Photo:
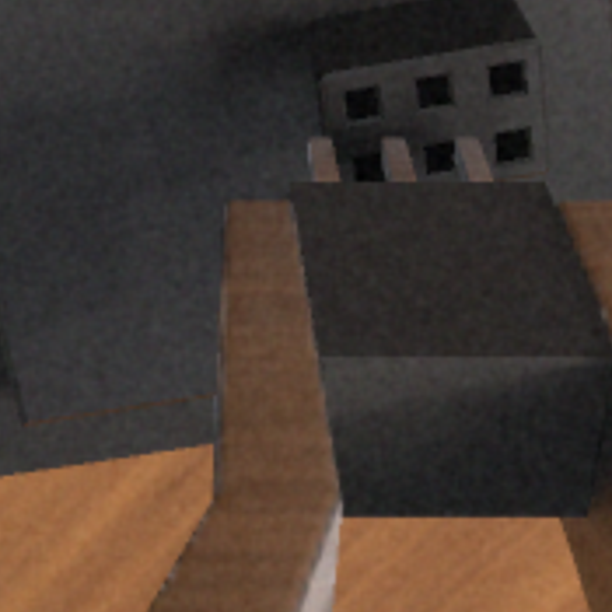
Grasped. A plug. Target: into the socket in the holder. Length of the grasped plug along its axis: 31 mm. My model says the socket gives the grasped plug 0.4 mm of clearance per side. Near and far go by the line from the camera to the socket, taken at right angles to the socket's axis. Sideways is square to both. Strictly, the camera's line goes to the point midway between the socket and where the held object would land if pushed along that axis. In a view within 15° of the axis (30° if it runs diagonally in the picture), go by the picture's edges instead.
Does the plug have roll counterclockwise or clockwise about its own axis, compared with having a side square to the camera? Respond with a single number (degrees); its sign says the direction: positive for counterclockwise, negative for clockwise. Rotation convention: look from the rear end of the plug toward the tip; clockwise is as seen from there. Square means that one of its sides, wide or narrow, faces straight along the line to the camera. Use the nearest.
-18

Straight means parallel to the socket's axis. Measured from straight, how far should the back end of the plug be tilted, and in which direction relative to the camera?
5°, toward the camera

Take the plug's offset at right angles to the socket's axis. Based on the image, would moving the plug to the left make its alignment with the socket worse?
Yes

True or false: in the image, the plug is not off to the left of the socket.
False

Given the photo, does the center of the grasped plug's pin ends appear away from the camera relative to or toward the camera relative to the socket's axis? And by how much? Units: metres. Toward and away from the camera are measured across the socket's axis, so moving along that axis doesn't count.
0.0012 m away

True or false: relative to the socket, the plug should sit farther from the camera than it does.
False

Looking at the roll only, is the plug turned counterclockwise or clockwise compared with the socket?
Clockwise

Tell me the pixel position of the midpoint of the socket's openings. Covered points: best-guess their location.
(437, 126)

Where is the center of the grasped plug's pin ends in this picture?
(389, 180)

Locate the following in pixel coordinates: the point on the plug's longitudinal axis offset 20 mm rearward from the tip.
(430, 336)

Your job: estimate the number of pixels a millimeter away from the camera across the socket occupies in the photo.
13.0

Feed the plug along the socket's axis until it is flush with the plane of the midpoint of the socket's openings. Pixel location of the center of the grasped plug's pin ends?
(384, 162)
